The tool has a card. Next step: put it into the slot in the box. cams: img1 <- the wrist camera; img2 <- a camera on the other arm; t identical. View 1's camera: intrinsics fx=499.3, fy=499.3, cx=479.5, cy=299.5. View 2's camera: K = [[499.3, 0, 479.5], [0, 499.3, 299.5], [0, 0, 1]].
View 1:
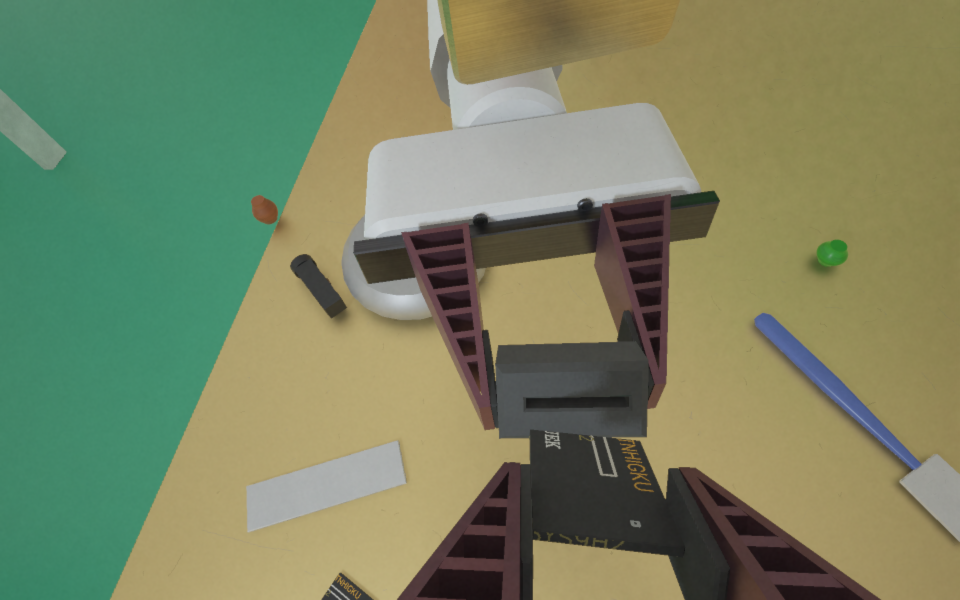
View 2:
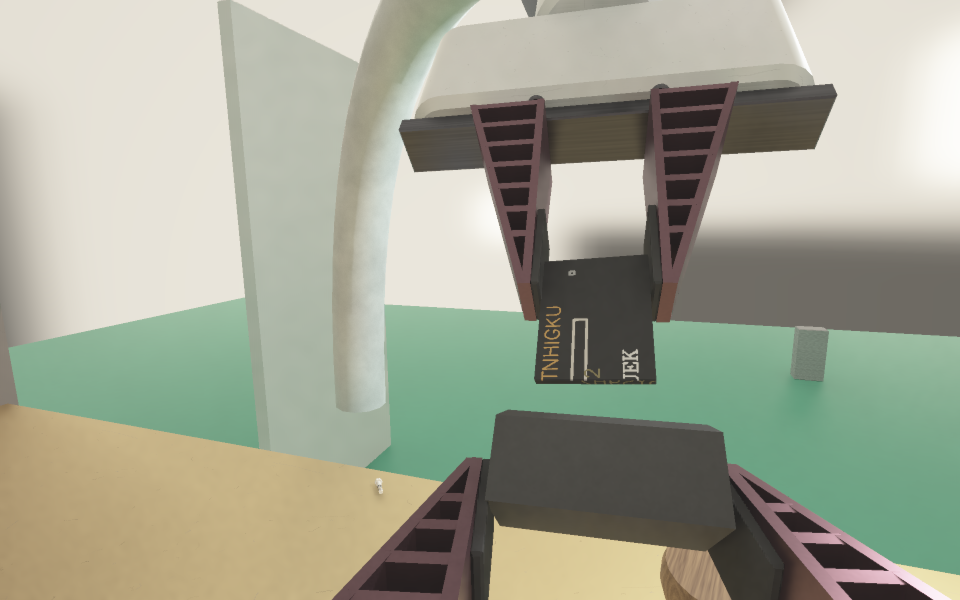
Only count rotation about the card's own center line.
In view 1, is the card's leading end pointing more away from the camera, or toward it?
Away

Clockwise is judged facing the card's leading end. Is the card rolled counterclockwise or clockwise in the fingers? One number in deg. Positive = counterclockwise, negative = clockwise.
+5

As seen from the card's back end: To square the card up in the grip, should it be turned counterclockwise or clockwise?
Counterclockwise

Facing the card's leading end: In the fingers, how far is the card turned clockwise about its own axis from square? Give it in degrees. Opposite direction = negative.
-5
